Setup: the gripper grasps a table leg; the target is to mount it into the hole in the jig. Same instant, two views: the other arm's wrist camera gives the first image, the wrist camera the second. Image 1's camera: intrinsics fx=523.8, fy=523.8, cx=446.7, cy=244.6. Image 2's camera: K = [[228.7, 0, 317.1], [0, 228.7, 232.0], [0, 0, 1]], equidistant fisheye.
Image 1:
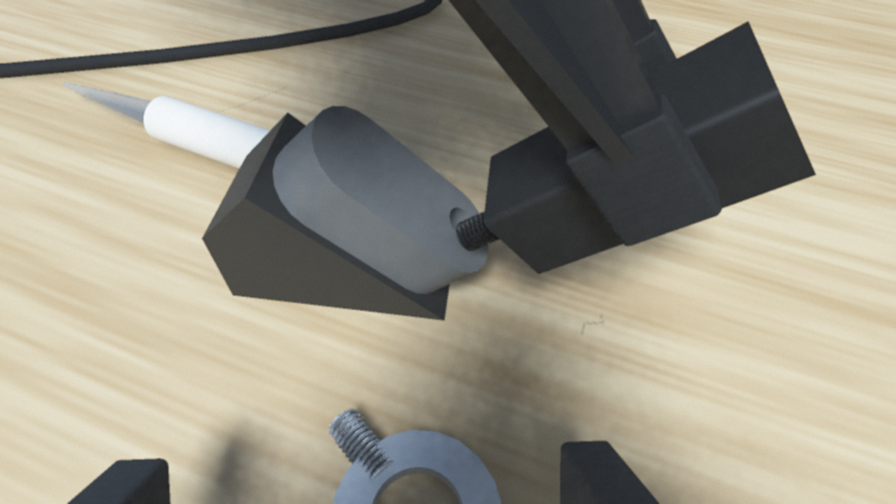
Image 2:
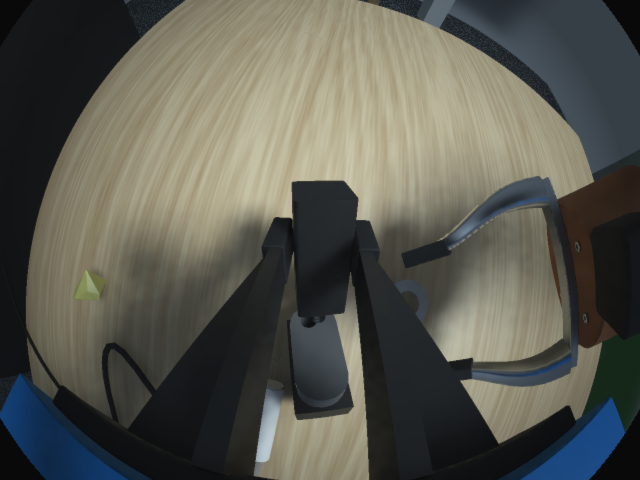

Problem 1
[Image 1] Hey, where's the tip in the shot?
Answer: (465, 236)
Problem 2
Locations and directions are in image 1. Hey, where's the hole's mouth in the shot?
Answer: (462, 223)
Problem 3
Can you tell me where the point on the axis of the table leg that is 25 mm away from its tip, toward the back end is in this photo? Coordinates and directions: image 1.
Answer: (553, 198)
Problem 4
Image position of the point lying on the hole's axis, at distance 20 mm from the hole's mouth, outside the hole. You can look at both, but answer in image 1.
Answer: (523, 188)
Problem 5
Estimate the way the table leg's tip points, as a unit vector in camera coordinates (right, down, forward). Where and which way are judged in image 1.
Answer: [-0.75, 0.33, 0.57]
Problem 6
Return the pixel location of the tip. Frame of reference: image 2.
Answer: (317, 317)
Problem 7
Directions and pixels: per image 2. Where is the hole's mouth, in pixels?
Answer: (308, 320)
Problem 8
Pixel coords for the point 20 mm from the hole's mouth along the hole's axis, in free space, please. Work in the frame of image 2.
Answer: (308, 297)
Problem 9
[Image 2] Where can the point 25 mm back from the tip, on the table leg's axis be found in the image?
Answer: (319, 284)
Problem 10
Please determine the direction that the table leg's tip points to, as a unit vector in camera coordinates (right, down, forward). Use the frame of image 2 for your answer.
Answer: [-0.02, 0.87, 0.50]
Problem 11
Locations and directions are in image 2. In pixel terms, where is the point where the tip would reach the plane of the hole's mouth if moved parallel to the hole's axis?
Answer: (317, 319)
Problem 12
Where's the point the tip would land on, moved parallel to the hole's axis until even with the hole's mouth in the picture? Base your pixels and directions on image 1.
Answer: (461, 239)
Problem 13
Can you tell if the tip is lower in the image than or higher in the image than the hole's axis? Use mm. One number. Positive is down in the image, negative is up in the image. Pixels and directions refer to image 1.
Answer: 3
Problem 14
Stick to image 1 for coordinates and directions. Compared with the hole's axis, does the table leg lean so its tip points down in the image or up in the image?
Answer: up
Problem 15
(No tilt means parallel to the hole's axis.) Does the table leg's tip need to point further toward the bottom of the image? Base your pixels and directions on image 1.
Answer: Yes
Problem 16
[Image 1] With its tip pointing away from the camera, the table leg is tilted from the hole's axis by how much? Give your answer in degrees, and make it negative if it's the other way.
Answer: -2
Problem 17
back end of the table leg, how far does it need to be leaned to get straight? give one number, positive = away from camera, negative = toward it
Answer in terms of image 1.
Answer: -2°
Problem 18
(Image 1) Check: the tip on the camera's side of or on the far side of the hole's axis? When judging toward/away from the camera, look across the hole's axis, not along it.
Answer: camera's side
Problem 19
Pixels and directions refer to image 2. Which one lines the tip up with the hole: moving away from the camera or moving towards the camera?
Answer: towards
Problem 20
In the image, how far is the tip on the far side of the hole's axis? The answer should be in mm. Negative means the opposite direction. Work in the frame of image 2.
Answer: 1
